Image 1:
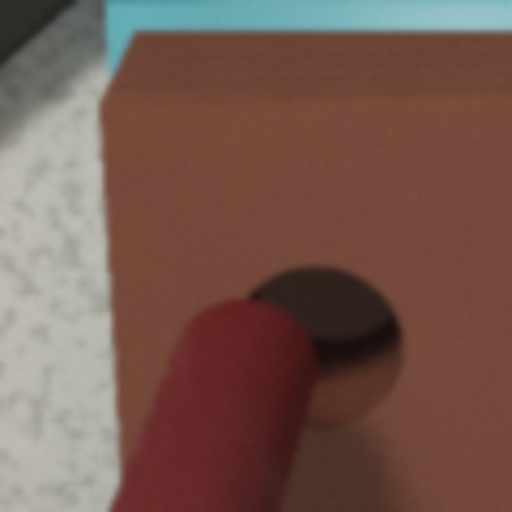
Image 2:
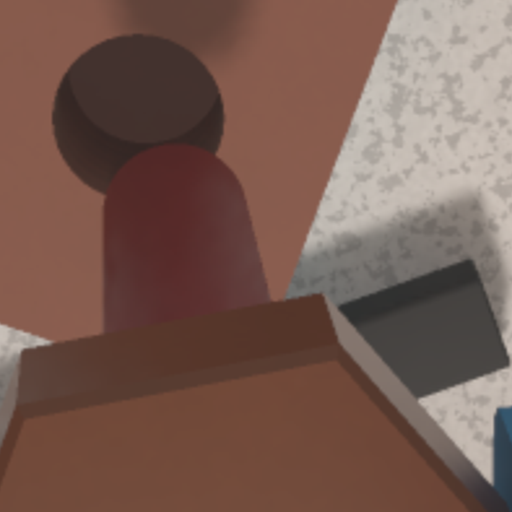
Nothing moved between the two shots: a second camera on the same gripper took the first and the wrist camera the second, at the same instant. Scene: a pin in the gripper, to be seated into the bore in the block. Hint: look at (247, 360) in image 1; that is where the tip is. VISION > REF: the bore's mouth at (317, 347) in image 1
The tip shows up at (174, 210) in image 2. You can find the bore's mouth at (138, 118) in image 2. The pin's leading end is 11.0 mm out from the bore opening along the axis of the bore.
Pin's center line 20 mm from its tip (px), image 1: (209, 471)
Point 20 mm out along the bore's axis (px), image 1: (299, 446)
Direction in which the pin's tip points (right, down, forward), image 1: [0.00, -0.37, 0.93]
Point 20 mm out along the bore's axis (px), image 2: (128, 182)
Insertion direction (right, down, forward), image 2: [-0.04, -0.21, 0.98]
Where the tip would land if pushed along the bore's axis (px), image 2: (177, 173)
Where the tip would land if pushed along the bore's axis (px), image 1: (259, 310)

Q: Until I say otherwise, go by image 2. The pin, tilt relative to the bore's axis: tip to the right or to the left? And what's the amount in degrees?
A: Left, 2.7°

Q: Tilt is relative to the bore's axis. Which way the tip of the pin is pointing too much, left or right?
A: It points too much to the left.

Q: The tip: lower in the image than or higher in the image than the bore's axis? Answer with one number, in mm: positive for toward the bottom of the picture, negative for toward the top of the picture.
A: +4.3

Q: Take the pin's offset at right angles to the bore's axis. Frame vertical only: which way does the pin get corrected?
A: Toward the top

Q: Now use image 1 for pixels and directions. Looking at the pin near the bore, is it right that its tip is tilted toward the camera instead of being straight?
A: Yes

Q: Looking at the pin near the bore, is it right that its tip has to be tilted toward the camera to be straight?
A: No
